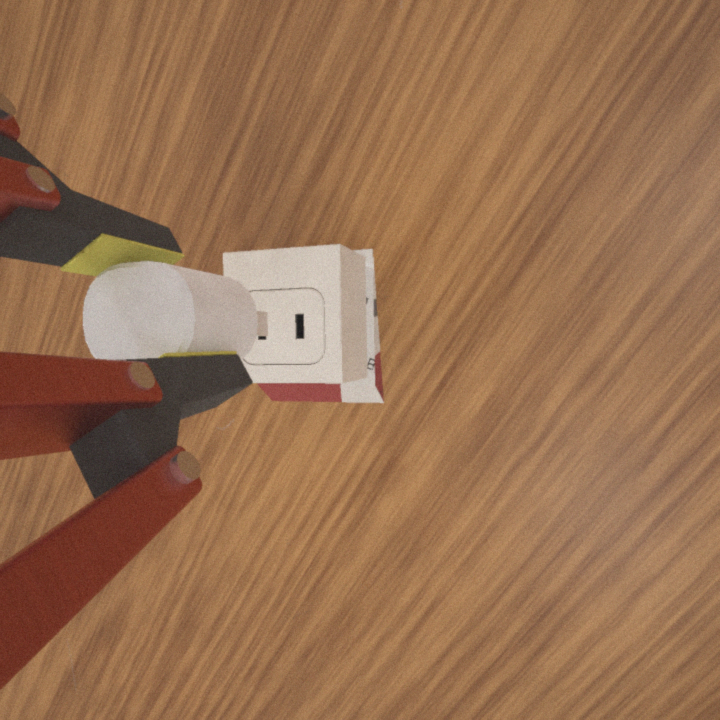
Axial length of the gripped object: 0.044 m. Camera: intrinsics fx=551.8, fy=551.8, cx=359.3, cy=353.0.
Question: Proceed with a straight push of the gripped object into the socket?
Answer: Yes. It's lined up and straight, so guide it straight in.

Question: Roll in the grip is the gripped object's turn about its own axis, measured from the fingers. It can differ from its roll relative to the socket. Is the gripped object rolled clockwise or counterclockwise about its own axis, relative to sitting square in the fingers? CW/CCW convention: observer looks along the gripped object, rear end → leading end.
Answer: clockwise
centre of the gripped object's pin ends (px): (244, 324)
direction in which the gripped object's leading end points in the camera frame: [0.29, -0.02, 0.96]
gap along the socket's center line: 22.2 mm
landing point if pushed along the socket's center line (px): (280, 326)
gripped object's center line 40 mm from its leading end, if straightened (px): (144, 318)
